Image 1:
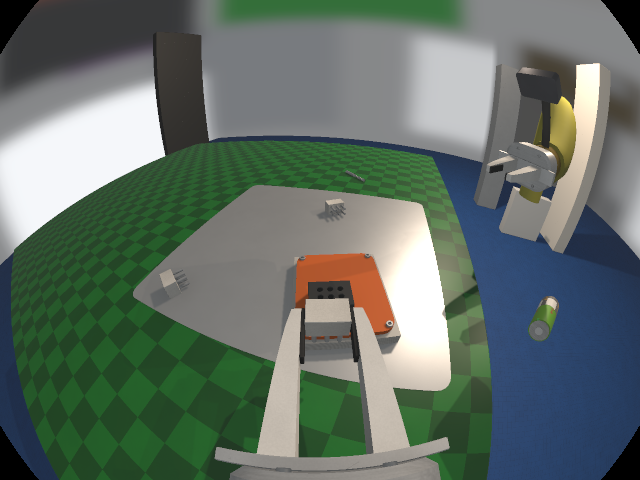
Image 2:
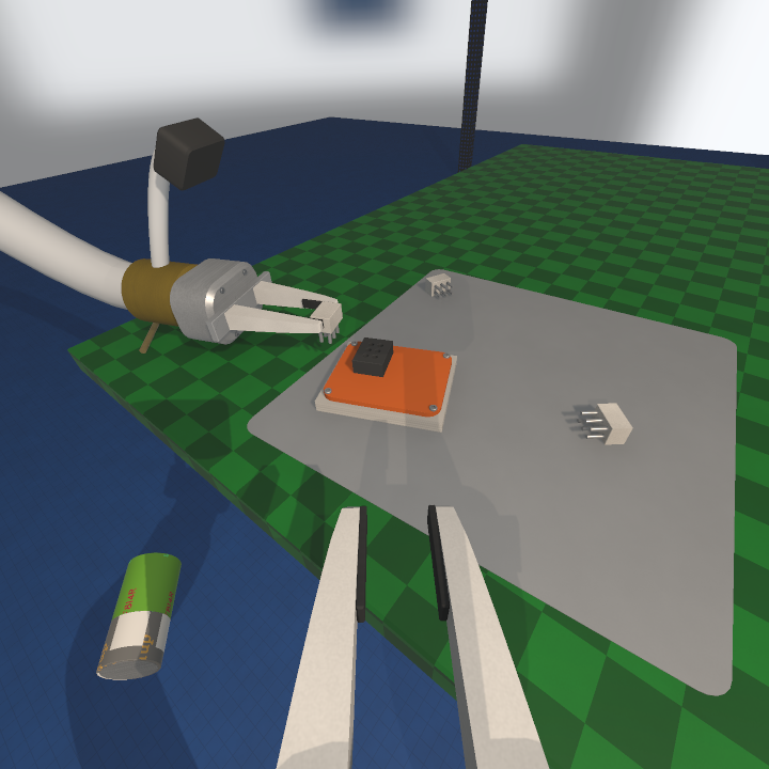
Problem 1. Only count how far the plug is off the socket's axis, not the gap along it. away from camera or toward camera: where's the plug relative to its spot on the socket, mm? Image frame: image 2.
away from camera, 21.0 mm

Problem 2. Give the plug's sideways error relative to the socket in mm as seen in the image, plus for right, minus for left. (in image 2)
-35.5 mm
